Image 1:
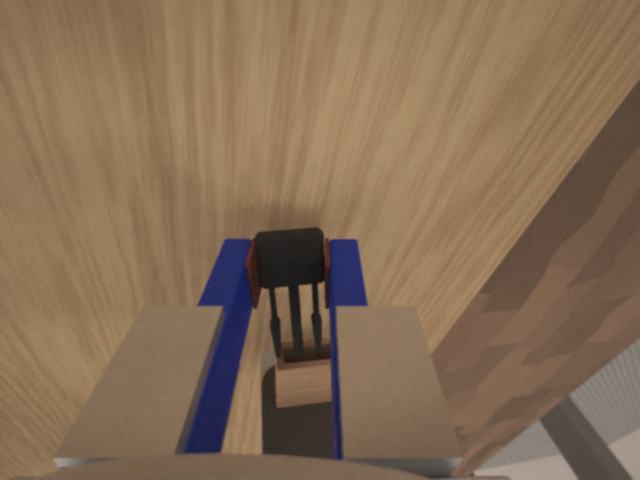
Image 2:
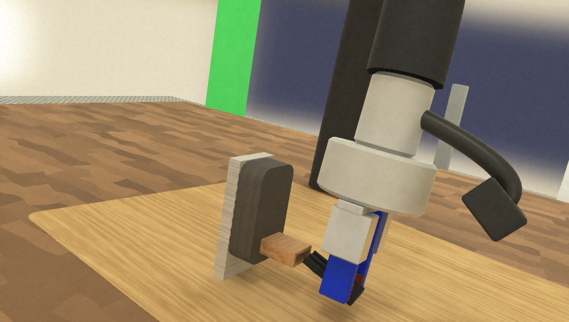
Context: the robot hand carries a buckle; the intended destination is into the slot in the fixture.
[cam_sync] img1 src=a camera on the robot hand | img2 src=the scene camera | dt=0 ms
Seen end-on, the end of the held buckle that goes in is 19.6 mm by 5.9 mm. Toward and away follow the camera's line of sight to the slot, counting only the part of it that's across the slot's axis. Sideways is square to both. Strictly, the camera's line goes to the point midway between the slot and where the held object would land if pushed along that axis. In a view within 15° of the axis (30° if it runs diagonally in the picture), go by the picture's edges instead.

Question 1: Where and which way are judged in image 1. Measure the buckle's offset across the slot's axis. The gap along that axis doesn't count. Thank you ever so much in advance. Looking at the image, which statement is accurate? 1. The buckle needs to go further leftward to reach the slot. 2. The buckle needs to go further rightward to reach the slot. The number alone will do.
2
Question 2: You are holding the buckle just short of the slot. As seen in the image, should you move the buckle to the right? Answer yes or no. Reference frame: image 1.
Yes
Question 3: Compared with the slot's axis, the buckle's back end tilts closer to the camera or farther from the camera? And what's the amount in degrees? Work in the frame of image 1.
farther, 20 degrees
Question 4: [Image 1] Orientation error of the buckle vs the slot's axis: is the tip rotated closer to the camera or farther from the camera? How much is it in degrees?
closer, 20 degrees
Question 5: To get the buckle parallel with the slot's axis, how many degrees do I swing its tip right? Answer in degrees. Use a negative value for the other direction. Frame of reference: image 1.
-9
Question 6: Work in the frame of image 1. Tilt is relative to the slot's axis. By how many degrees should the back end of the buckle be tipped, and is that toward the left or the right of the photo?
9°, toward the right.
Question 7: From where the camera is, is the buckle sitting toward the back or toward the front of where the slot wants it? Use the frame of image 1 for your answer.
front
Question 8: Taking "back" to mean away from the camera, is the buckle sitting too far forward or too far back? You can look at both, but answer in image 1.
too far forward
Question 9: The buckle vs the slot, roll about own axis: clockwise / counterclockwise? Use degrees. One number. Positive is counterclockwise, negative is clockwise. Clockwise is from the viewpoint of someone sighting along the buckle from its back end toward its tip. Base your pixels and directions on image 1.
-2
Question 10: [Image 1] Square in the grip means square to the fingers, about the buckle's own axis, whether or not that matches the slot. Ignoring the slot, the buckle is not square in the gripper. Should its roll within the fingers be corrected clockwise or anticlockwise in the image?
Clockwise
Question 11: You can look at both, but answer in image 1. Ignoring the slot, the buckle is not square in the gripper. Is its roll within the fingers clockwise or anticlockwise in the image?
Anticlockwise
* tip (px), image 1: (298, 350)
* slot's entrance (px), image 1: (308, 353)
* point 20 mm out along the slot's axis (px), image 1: (312, 322)
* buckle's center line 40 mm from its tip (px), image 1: (290, 255)
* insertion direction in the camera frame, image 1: [-0.10, 0.78, 0.62]
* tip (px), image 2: (308, 256)
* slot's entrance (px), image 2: (302, 256)
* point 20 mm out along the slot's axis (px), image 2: (324, 265)
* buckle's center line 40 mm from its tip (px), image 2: (348, 289)
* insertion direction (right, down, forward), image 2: [-0.82, -0.26, 0.50]
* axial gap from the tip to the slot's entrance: 3.0 mm
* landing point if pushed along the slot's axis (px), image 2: (305, 254)
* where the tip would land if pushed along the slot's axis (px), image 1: (298, 354)
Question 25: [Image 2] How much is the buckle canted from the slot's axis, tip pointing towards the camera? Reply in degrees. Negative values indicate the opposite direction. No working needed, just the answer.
14
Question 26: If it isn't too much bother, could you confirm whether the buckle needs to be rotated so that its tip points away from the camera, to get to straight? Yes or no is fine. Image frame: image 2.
Yes
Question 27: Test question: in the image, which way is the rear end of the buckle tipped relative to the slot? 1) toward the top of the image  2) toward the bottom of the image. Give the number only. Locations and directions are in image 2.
2
